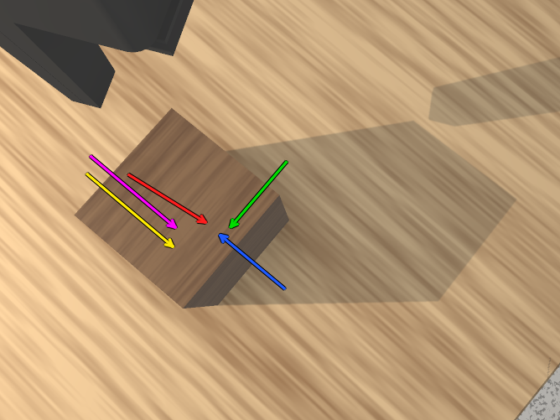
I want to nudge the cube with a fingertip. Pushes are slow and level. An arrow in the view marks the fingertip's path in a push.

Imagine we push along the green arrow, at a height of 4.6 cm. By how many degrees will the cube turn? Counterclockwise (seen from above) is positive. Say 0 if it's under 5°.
-27
